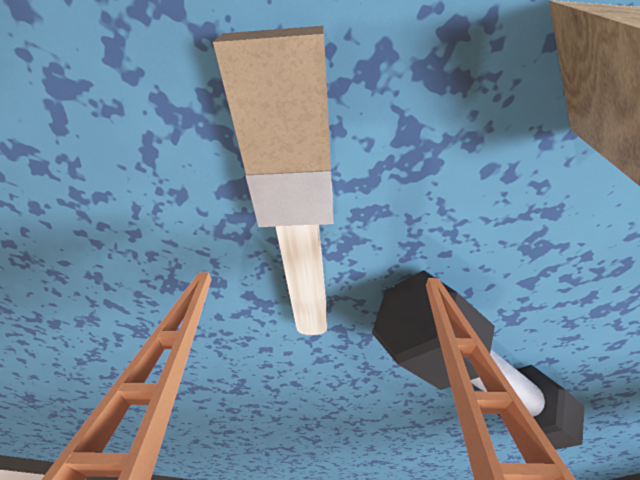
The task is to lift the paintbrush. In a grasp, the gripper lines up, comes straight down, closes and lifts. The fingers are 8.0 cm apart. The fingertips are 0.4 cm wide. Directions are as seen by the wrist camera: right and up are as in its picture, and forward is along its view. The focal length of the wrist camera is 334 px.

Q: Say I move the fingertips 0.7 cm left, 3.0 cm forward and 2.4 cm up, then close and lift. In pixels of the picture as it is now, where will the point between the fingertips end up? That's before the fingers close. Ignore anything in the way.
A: (303, 218)

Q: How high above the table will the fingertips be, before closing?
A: 0.5 cm

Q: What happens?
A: It's held firmly, and lifts cleanly.

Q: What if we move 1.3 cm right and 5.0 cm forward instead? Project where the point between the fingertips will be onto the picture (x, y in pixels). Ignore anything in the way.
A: (344, 267)

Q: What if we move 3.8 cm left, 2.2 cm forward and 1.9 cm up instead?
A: (231, 229)
